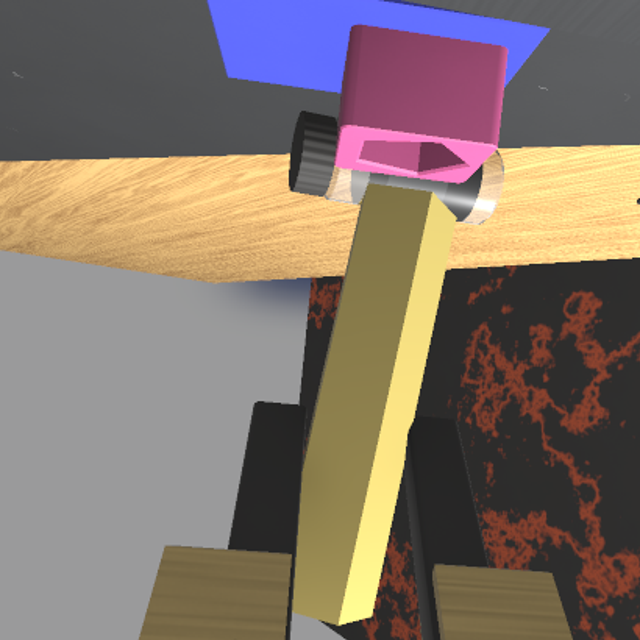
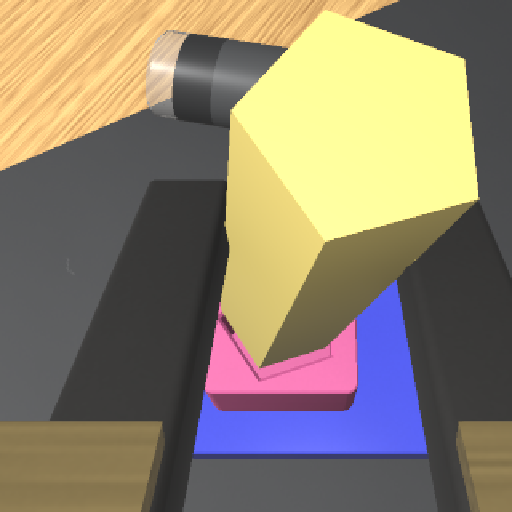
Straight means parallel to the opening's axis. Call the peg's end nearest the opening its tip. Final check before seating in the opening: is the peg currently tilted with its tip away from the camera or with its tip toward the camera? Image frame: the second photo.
It is tilted with its tip 7° away from the camera.

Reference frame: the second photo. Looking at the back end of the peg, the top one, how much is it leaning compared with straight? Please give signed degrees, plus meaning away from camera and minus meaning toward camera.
-7°

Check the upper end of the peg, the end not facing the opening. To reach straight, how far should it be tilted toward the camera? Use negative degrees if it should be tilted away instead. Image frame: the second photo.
-7°

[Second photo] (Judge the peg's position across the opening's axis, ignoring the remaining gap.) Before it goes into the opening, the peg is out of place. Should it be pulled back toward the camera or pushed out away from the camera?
Pushed out

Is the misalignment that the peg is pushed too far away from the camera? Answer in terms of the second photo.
No

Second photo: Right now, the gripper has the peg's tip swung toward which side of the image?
Left
